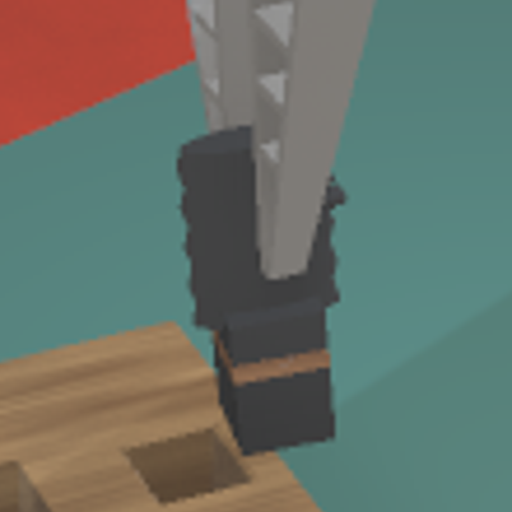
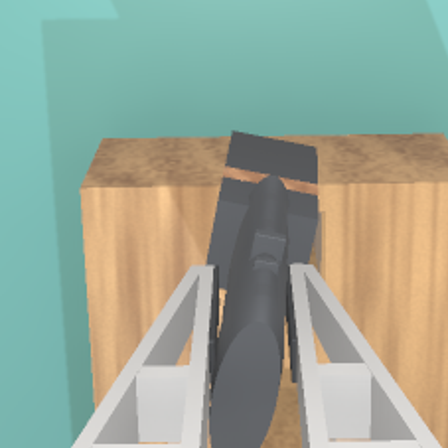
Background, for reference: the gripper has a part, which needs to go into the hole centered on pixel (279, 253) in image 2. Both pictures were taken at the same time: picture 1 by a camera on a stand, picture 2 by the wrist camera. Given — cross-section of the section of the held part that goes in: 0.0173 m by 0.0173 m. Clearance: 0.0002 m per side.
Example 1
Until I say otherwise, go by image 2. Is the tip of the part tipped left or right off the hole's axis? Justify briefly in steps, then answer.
Tip at [267, 174]
50 mm back along its center line: [249, 351]
If it were straight, that would be at [277, 331]
The difference has a component of 29.6 px left
At about 7.04 px/mm, that's 29.6 / 7.04 = 4.2 mm
Its tail end leans asin(4.2 / 50) = 5° that way, so its tip points right
=> Right
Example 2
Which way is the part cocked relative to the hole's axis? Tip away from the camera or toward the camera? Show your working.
Tip at [267, 174]
50 mm back along its center line: [249, 351]
If it were straight, that would be at [277, 331]
The difference has a component of 19.0 px away from the camera
At about 6.22 px/mm, that's 19.0 / 6.22 = 3.1 mm
Its tail end leans asin(3.1 / 50) = 4° that way, so its tip points toward the camera
=> Toward
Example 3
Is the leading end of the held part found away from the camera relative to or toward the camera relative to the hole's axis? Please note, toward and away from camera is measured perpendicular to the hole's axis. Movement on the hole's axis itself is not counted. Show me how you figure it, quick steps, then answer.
Image 2: tip at [267, 174], hole at [279, 253]
Image 1: tip at [277, 423], hole at [187, 462]
Let g be the gap along the axis, d the offset away from image 2's camera, and s the offset to the right in image 2
s ≈ -1.4 mm
In image 2 it looks -15.5 mm out along the axis: 0.52 g + 0.86 d + 0.01 s = -15.5
In image 1 it looks 7.1 mm out along the axis: 0.8 g - 0.28 d - 0.53 s = 7.1
Solving: g = 1.4 mm, d = -18.8 mm
=> Toward
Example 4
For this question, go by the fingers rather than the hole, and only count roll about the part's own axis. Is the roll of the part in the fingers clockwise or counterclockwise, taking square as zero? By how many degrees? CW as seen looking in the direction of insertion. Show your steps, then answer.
Across its tip, its midline runs from [227, 166] to [306, 182]
Square in the fingers, that would run from [227, 173] to [307, 175]
So it's rolled about 11° clockwise
=> Clockwise, 11 degrees
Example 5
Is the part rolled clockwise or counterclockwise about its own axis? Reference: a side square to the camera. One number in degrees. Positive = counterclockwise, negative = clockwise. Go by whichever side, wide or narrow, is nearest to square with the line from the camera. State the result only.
-5
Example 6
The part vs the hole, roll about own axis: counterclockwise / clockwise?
Clockwise
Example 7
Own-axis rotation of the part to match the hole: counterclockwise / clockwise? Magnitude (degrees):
Counterclockwise, 11 degrees
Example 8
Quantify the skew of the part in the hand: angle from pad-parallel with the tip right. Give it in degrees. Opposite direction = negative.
5
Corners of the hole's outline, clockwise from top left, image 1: [121, 446], [212, 423], [253, 478], [161, 502]
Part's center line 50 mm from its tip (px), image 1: [254, 181]
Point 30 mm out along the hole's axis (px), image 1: [187, 321]
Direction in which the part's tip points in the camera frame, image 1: [0.12, 0.91, 0.41]
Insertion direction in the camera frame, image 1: [0.03, 0.89, 0.46]
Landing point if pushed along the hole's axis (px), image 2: [266, 171]
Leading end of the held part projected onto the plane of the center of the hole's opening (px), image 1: [277, 429]
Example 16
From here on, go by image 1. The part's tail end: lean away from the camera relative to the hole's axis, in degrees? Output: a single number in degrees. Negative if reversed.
3
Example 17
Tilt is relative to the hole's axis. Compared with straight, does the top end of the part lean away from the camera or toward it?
away
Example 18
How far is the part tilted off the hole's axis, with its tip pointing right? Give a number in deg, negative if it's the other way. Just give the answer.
5
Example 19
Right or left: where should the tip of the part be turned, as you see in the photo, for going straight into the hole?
left
